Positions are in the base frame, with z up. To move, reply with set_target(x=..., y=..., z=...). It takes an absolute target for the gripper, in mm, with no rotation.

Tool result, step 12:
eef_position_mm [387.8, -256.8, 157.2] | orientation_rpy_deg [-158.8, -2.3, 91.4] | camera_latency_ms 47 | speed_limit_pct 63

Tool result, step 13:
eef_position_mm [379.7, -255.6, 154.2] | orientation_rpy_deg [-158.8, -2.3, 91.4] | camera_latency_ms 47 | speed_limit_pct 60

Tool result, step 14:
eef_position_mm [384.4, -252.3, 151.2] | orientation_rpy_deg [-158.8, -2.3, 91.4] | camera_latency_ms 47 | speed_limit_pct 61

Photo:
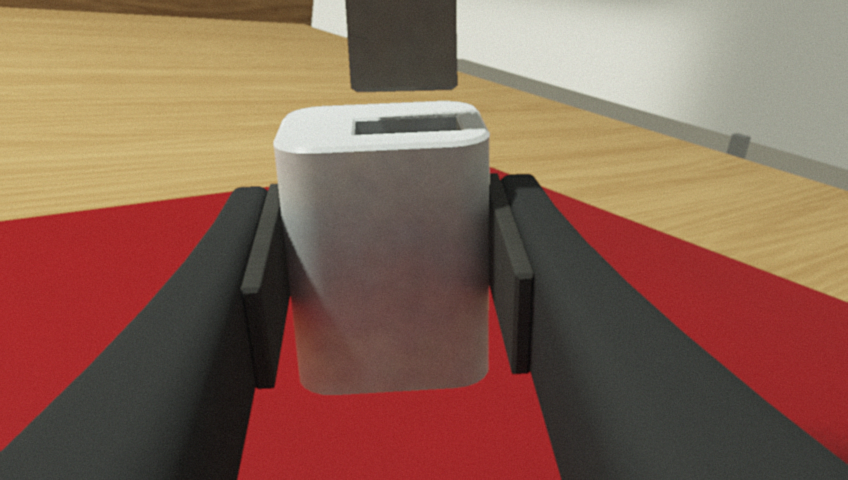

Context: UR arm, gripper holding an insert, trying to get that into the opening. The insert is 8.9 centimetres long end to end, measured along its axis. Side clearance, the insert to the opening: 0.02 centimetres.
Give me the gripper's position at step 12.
[387.8, -256.8, 157.2]
